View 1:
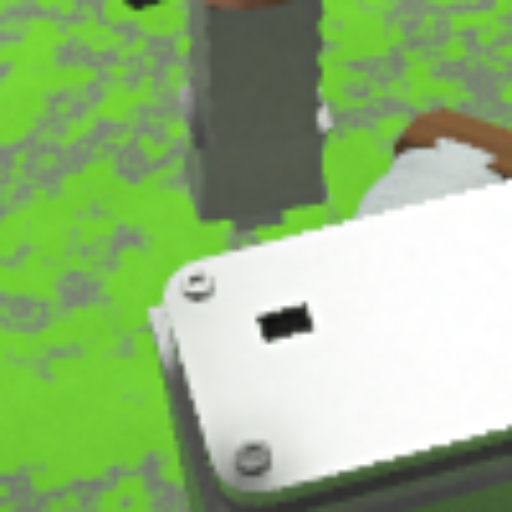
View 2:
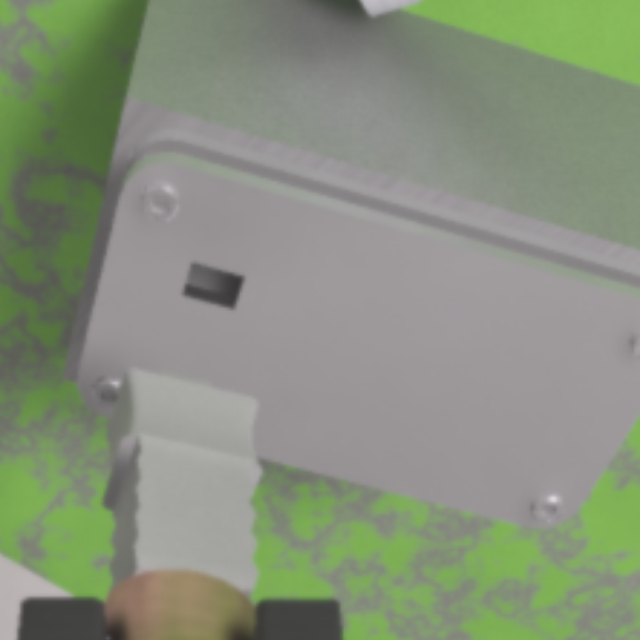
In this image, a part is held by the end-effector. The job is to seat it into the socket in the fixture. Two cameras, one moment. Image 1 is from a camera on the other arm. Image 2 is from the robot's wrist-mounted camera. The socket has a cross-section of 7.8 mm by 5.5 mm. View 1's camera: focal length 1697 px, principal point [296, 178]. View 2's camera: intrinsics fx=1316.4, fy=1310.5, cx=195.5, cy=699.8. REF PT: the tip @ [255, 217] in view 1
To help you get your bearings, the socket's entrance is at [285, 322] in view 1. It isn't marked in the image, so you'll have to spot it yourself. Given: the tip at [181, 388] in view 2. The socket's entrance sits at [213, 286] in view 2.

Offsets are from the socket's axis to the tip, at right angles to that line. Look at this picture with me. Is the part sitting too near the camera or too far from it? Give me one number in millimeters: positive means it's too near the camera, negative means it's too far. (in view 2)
-0.9 mm

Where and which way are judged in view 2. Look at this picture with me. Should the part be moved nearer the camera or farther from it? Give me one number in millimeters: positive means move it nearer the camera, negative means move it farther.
+0.9 mm

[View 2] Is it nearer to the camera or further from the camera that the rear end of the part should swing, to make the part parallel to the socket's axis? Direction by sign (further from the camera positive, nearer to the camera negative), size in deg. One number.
-2

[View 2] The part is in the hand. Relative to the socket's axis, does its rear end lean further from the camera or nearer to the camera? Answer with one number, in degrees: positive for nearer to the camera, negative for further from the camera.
-2

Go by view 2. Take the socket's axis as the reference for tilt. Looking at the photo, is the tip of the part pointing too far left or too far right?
It's pointing too far left.

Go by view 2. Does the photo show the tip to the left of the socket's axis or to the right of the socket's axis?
Left

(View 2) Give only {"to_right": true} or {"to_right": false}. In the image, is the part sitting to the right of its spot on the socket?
{"to_right": false}
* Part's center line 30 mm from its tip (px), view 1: [253, 48]
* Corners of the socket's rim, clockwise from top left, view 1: [255, 316], [306, 302], [316, 329], [264, 343]
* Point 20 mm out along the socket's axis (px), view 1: [274, 230]
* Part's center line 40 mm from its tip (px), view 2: [180, 602]
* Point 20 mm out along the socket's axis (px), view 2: [204, 364]
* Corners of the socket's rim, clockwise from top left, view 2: [192, 262], [244, 277], [233, 309], [182, 295]
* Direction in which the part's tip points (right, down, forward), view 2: [-0.01, -0.77, 0.64]
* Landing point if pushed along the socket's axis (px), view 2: [193, 289]
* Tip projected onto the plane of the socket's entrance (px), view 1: [271, 334]

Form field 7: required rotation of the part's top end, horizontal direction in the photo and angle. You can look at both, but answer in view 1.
Left, 5°
